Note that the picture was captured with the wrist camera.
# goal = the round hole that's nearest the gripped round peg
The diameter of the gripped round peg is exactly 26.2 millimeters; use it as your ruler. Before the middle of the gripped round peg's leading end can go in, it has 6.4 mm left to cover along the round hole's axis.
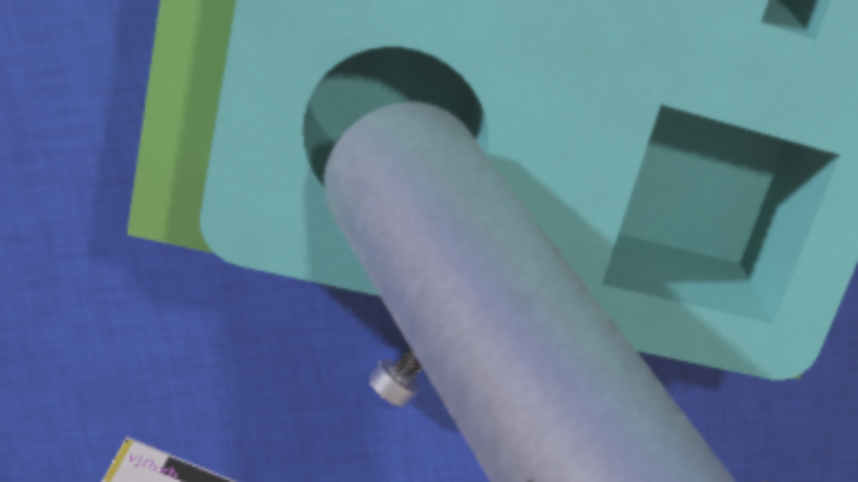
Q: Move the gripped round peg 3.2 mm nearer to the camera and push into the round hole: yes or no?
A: No. Swing the gripped round peg's rear end 16° to the left and 10° nearer to the camera, pivoting on its tip. Then make that move, and push it straight in.
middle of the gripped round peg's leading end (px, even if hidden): x=399, y=170
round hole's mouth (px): x=397, y=138
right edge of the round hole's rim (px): x=488, y=133
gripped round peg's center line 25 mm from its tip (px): x=452, y=250
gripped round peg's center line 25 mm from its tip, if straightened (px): x=405, y=231
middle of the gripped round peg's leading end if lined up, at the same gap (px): x=398, y=151
